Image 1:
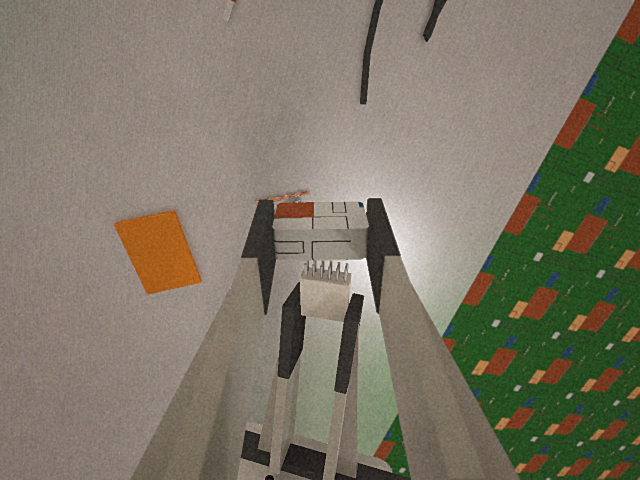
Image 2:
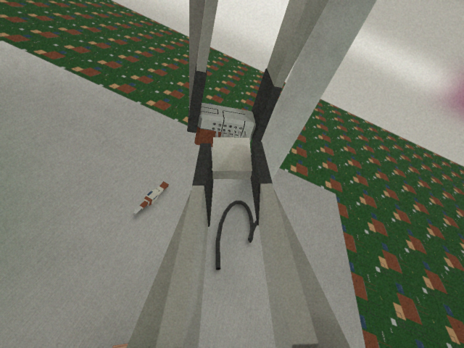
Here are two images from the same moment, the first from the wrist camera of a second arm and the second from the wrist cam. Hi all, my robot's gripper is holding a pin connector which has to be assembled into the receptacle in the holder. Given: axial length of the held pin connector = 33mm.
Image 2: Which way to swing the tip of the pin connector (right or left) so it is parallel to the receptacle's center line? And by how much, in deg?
4° left
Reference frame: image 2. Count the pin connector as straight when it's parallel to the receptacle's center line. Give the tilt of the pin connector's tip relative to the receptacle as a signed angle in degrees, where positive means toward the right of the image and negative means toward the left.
+4°
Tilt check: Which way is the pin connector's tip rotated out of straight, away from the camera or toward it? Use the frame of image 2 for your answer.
The tip is rotated 8° toward the camera.
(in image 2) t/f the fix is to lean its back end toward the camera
true
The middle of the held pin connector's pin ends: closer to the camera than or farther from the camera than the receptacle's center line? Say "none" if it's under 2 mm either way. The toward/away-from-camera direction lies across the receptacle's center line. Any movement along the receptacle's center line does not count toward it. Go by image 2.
none
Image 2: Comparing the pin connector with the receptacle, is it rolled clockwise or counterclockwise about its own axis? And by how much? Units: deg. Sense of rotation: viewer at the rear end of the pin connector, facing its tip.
11° counterclockwise
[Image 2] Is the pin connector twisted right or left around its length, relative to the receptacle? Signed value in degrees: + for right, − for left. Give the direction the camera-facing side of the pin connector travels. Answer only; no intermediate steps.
-11
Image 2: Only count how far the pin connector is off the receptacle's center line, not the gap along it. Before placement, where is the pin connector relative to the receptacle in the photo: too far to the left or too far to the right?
It's too far to the right.
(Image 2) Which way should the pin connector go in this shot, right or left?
It should go left.
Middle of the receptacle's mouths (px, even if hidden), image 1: (321, 254)
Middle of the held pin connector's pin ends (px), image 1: (326, 263)
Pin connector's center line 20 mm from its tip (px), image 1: (325, 294)
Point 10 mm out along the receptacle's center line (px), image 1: (321, 273)
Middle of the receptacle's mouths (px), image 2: (227, 128)
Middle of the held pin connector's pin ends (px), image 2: (230, 133)
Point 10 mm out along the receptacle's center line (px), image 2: (228, 137)
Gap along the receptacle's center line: 5 mm
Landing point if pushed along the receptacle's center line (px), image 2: (230, 129)
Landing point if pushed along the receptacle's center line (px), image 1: (326, 254)
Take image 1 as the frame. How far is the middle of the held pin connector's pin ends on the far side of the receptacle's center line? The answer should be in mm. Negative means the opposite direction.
0
